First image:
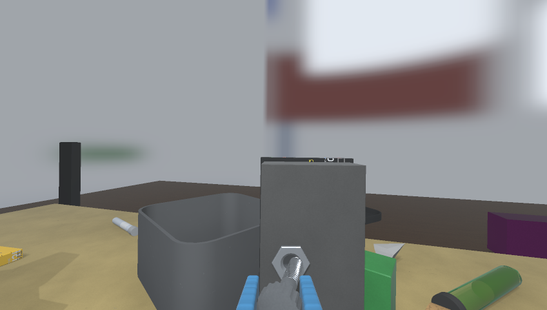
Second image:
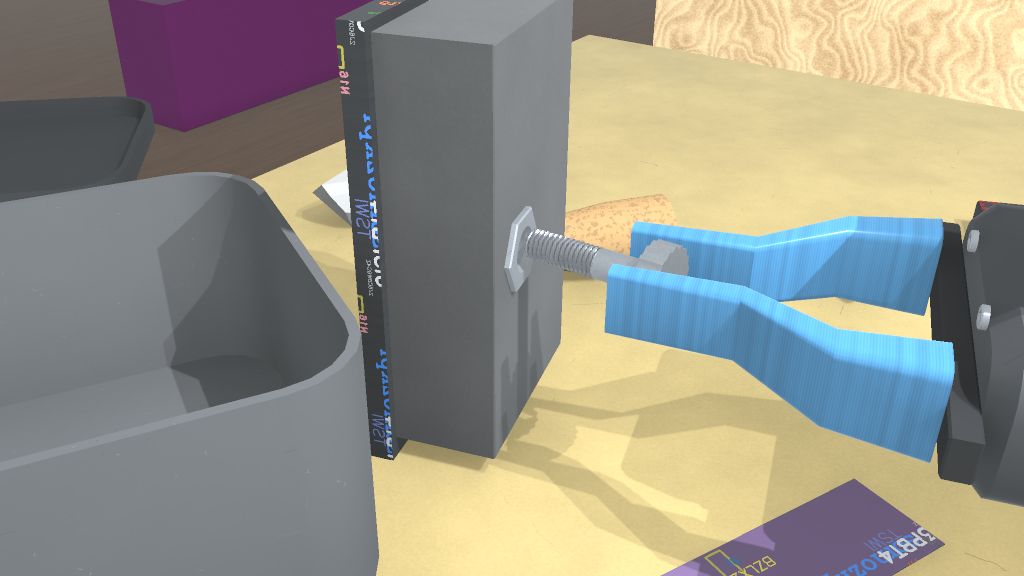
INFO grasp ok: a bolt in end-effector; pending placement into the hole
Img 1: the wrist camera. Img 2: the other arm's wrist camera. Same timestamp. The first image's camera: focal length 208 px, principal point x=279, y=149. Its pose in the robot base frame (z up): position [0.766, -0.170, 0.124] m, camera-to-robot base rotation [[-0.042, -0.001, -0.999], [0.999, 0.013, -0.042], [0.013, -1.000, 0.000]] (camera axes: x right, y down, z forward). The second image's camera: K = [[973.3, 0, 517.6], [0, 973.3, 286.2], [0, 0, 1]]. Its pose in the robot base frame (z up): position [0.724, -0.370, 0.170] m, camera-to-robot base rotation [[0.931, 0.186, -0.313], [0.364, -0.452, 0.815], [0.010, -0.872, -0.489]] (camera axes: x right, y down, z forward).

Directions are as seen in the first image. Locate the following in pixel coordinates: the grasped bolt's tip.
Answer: x=296, y=263

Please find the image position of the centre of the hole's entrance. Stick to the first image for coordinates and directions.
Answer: x=290, y=263

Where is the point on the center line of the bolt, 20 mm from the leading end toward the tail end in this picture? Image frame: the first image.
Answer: x=288, y=286

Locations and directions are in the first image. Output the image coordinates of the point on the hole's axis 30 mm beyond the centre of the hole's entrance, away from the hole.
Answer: x=294, y=302

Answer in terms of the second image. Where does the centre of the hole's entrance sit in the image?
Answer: x=524, y=249

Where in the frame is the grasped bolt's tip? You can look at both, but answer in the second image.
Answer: x=532, y=243

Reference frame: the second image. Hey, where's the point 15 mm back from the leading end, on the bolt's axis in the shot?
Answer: x=584, y=258

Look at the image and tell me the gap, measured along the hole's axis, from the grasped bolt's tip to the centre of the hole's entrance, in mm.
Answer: 1.1 mm

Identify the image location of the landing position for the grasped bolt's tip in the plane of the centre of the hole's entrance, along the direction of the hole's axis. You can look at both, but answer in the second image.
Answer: x=528, y=242

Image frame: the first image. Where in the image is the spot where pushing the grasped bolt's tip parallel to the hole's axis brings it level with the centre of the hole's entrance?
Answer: x=296, y=262

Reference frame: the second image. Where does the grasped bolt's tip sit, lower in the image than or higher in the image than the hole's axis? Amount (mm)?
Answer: Higher, 1.9 mm

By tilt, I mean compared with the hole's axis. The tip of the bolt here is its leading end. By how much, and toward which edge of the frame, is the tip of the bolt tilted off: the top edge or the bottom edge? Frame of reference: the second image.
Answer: 7° toward the top edge

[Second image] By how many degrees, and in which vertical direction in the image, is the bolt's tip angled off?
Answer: 7° up

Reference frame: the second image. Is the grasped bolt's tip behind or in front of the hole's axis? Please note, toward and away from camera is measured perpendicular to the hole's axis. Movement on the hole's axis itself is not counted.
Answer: Behind

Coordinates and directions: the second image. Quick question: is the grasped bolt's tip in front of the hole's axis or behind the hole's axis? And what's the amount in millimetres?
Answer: Behind, 2.3 mm

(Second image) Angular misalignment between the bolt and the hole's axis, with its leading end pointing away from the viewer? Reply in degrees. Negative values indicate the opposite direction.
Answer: 14

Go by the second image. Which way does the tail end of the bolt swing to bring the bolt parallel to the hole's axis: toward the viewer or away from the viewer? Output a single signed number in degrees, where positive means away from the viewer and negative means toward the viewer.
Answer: 14

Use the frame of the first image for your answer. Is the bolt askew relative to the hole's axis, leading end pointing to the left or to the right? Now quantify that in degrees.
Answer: Right, 15°

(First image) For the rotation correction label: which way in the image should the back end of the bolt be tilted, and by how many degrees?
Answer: Right, 15°
